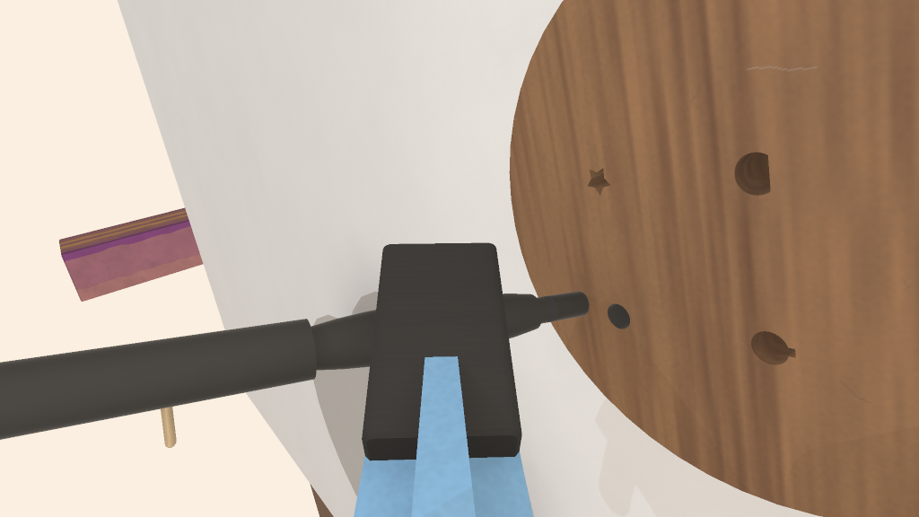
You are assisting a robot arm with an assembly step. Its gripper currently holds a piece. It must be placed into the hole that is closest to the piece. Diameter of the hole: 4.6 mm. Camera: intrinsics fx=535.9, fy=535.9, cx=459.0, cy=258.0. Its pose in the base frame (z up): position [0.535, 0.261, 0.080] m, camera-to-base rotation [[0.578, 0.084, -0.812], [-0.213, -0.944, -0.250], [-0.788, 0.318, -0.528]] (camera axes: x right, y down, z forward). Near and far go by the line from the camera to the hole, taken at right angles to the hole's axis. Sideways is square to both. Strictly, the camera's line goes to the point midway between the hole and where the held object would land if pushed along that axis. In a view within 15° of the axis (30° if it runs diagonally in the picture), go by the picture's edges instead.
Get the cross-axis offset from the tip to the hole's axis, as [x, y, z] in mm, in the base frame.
[5.1, -2.7, 0.0]
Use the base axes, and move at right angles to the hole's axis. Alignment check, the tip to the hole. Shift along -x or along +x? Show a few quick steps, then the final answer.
Move down in the image ≈ 4.9 mm, along [0.52, -0.85, 0.00]
Move farther from the camera ≈ -2.9 mm, along [-0.85, -0.52, 0.00]
x: 4.9 × 0.52 + -2.9 × -0.85 = 5.0 mm
So: +x
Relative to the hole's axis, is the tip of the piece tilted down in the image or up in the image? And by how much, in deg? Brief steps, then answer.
Tip at (581, 303)
50 mm back along its center line: (276, 354)
If it were straight, that would be at (307, 451)
The difference has a component of 102.1 px up in the image
At about 7.91 px/mm, that's 102.1 / 7.91 = 12.9 mm
Its back end leans asin(12.9 / 50) = 15° that way, so its tip points down in the image
So: 15° down
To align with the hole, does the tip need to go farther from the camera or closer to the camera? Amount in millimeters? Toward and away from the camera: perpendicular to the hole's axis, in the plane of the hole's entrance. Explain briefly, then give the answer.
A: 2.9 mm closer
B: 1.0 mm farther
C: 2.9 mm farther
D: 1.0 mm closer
Tip at (581, 303), hole at (618, 316)
Gap along the axis ≈ 3.0 mm
Pushed straight in, it lands at (592, 297)
Its miss has a component of 12.0 px farther from the camera
Scale that way ≈ 4.08 px/mm
Offset = 12.0 / 4.08 = 2.9 mm
So: A
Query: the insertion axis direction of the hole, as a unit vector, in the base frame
[0.00, 0.00, -1.00]
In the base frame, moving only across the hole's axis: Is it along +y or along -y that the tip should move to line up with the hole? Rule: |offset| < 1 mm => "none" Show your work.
Move down in the image ≈ 4.9 mm, along [0.52, -0.85, 0.00]
Move farther from the camera ≈ -2.9 mm, along [-0.85, -0.52, 0.00]
y: 4.9 × -0.85 + -2.9 × -0.52 = -2.7 mm
So: -y
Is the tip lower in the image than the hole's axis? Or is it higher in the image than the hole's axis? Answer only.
Higher
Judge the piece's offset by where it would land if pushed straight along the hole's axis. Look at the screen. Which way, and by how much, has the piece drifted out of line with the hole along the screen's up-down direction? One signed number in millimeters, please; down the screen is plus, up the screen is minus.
-4.9 mm
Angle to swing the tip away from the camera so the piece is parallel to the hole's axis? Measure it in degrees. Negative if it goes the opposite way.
1
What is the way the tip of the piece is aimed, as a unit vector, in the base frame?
[0.15, -0.21, -0.97]
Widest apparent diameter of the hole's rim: 28 px
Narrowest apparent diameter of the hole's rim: 19 px
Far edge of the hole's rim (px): (610, 320)
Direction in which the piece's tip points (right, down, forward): [0.89, -0.10, 0.44]
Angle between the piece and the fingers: 69°
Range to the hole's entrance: 9.4 cm
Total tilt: 15°
